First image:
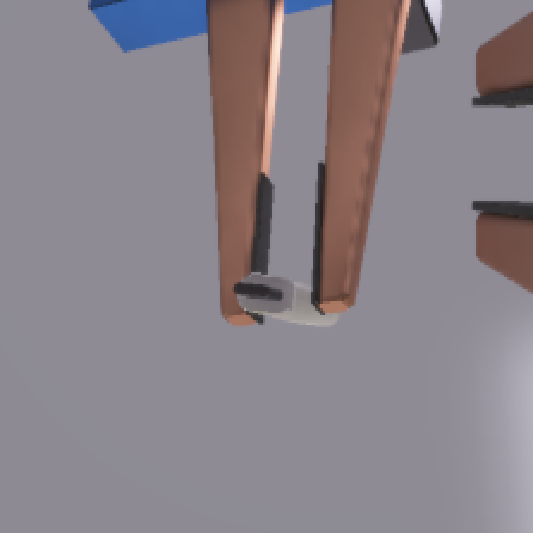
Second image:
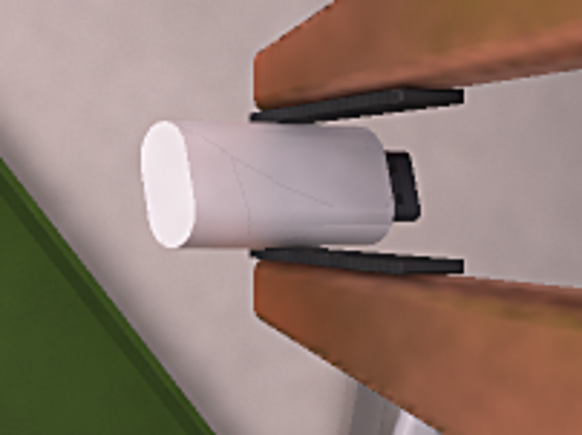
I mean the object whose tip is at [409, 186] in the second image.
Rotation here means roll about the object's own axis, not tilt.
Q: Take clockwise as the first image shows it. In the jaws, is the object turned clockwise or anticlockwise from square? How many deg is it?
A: Clockwise, 14.1 degrees
